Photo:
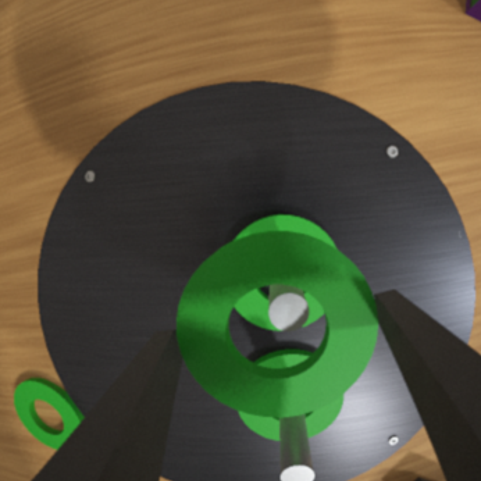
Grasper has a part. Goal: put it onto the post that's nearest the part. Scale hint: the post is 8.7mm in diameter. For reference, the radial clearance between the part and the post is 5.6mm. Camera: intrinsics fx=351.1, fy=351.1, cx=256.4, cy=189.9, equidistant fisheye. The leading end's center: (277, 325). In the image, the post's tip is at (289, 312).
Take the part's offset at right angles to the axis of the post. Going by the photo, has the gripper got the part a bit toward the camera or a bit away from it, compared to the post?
A bit away from the camera, 1 mm.

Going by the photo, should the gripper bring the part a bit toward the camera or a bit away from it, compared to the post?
A bit toward the camera, 1 mm.

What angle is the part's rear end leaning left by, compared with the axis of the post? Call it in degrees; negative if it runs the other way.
0

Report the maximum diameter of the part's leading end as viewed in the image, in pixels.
188 px

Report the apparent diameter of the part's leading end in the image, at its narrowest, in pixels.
174 px

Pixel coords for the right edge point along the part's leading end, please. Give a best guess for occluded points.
(371, 312)

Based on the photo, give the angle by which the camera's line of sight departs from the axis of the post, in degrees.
18 degrees

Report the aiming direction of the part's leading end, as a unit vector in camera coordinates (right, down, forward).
[0.05, 0.04, 1.00]

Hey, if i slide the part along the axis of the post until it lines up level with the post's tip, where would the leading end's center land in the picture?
(276, 319)
